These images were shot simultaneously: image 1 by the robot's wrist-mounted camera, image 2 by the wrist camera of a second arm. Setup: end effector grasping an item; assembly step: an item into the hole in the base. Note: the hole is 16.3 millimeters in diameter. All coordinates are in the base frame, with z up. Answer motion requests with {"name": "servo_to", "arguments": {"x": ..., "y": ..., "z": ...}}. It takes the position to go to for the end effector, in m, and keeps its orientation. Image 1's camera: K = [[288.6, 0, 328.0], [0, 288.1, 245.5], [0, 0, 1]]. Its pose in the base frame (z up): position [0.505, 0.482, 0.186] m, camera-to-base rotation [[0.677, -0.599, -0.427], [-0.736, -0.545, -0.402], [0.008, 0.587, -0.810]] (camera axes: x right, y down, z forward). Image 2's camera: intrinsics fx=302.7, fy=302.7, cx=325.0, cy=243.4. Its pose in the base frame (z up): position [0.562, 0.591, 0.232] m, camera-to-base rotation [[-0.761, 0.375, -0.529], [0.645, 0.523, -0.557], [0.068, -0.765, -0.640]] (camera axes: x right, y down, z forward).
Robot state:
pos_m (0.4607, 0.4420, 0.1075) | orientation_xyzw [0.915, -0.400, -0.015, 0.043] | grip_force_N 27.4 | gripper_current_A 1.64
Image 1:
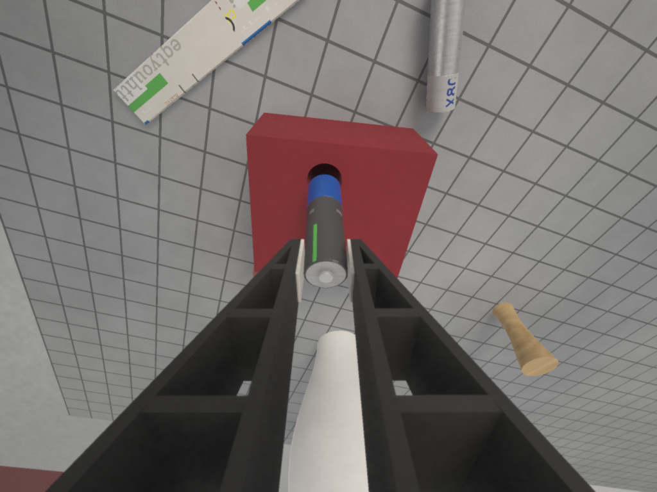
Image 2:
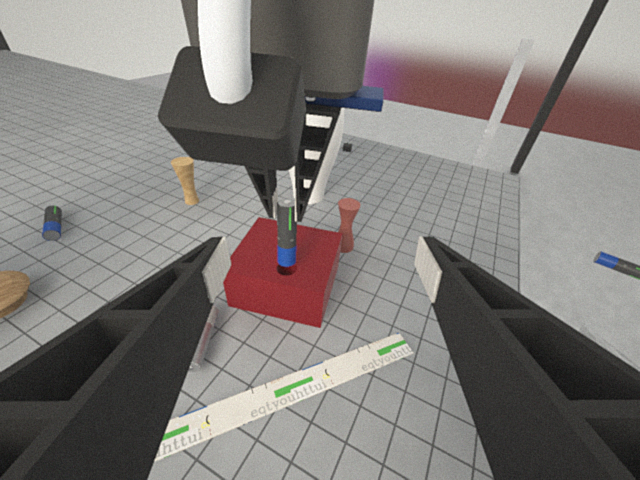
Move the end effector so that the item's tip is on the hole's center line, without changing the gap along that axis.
{"name": "servo_to", "arguments": {"x": 0.4613, "y": 0.4425, "z": 0.1075}}
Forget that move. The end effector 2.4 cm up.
{"name": "servo_to", "arguments": {"x": 0.4607, "y": 0.4420, "z": 0.1315}}
